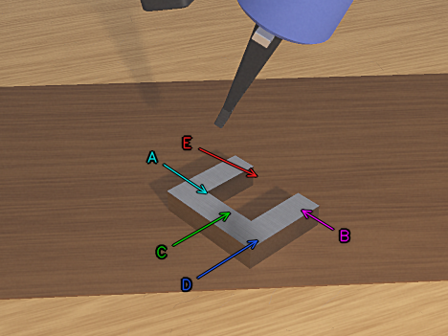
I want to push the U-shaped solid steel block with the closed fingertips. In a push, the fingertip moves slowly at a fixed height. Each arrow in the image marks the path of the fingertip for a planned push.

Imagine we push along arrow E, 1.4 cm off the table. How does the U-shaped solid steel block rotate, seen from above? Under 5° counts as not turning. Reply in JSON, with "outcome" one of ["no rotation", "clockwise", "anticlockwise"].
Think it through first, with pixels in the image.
The push goes from (199, 148) to (255, 175).
In the image, it goes mostly right.
The center of mass is at (235, 211).
The push's line passes above the center of mass.
Pushing right, above the center of mass, turns it clockwise.
Answer: {"outcome": "clockwise"}
